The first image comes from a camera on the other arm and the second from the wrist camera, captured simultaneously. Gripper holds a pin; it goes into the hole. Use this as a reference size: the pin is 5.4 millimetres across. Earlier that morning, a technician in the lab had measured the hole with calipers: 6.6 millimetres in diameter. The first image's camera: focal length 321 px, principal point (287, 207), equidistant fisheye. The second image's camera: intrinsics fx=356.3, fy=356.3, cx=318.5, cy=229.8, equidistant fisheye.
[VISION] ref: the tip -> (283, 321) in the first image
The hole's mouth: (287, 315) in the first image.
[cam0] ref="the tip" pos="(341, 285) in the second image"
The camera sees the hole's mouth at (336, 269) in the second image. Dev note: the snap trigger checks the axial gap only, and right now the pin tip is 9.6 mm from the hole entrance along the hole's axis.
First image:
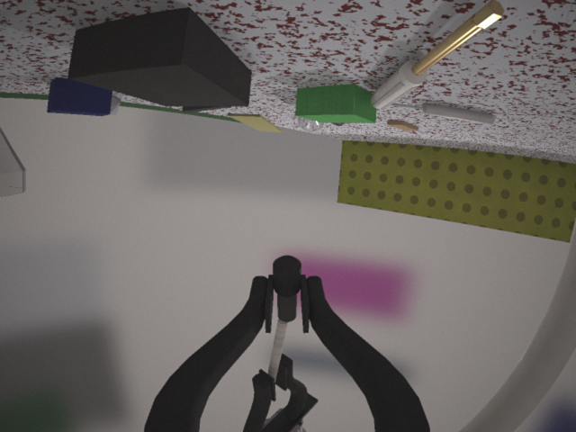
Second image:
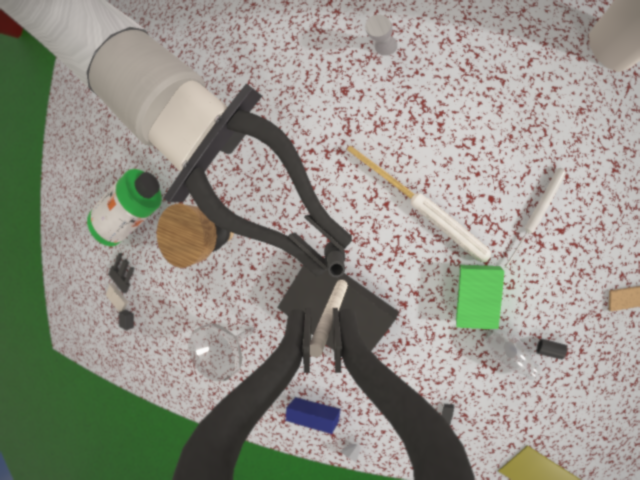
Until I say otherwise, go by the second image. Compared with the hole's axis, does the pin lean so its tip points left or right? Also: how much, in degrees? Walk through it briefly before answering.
Tip at (341, 285)
50 mm back along its center line: (319, 340)
If it were straight, that would be at (349, 339)
The difference has a component of 30.4 px left
At about 2.77 px/mm, that's 30.4 / 2.77 = 11.0 mm
Its tail end leans asin(11.0 / 50) = 13° that way, so its tip points right
=> right, 13°

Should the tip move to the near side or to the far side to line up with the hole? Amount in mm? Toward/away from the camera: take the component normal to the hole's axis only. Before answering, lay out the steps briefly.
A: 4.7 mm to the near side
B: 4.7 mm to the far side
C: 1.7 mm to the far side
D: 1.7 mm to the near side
The second image: tip at (341, 285), hole at (336, 269)
The first image: tip at (283, 321), hole at (287, 315)
Let g be the gap along the axis, d the offset away from the second image's camera, and s the offset to the right in the second image
s ≈ 1.5 mm
In the second image it looks 7.8 mm out along the axis: 0.36 g + 0.93 d - 0.01 s = 7.8
In the first image it looks 2.8 mm out along the axis: 0.65 g - 0.56 d - 0.51 s = 2.8
Solving: g = 9.5 mm, d = 4.7 mm
=> A

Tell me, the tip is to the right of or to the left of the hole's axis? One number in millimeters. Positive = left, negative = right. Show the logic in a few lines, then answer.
Tip at (341, 285), hole at (336, 269)
Gap along the axis ≈ 9.6 mm
Pushed straight in, it lands at (340, 277)
Its miss has a component of 3.0 px right
Scale that way ≈ 1.96 px/mm
Offset = 3.0 / 1.96 = 1.5 mm
=> -1.5
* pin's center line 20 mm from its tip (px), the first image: (277, 347)
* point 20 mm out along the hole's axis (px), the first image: (287, 340)
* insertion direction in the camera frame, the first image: [0.00, -0.87, -0.50]
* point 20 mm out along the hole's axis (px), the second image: (338, 285)
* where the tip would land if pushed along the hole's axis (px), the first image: (282, 308)

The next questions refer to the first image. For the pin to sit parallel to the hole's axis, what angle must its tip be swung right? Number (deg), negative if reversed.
-9

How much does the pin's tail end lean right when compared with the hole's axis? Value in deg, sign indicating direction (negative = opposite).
-9
